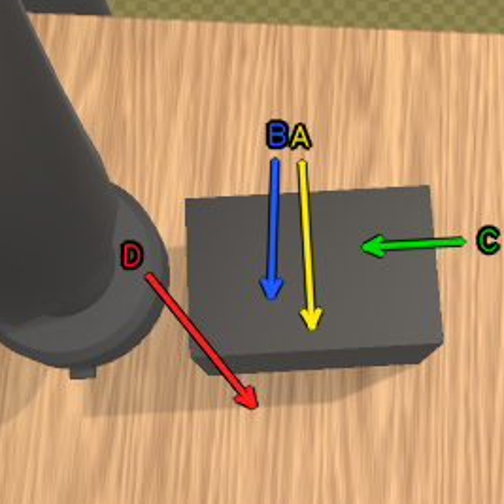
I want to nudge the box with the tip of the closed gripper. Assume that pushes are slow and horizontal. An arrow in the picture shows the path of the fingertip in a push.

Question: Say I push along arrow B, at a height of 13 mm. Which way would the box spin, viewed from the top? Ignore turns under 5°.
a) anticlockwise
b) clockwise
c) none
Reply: a
